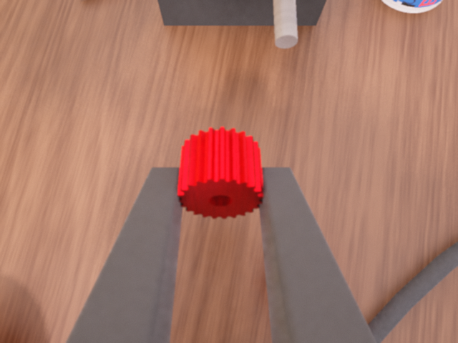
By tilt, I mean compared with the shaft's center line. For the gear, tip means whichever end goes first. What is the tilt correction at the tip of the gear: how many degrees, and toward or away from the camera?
19.7° toward the camera

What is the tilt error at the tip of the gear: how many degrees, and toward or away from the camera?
19.7° away from the camera

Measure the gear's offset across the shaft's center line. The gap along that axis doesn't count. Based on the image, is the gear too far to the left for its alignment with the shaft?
Yes

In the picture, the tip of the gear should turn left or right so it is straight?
right

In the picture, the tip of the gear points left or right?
left

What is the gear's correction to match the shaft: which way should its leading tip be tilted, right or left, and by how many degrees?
Right, 1.8 degrees

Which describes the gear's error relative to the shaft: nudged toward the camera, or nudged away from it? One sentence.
It's nudged away from the camera.
